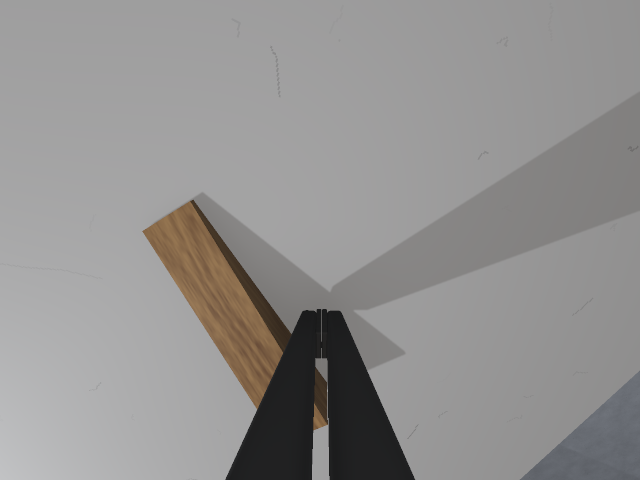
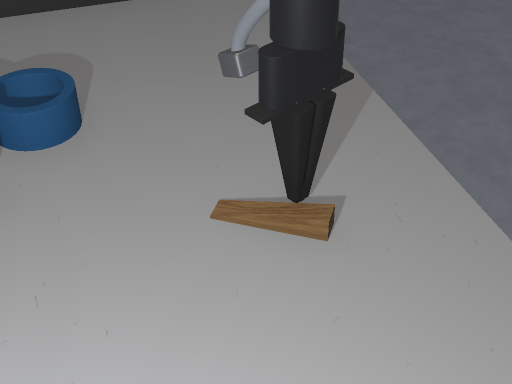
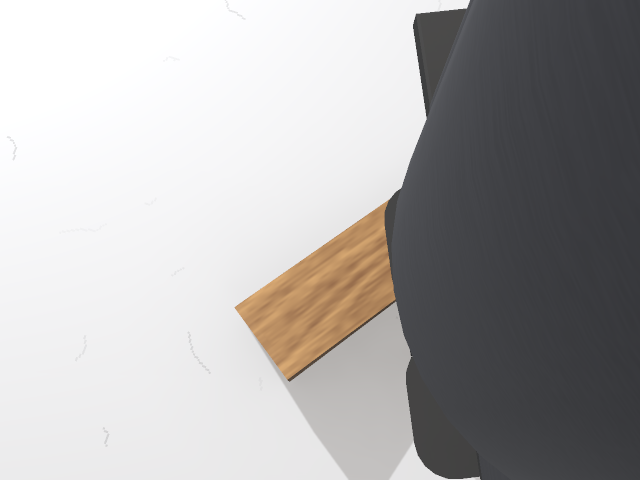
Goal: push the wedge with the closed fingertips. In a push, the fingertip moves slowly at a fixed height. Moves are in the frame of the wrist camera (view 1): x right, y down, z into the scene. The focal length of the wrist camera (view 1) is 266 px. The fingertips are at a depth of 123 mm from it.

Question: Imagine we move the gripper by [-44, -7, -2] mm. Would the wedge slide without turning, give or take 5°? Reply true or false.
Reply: false
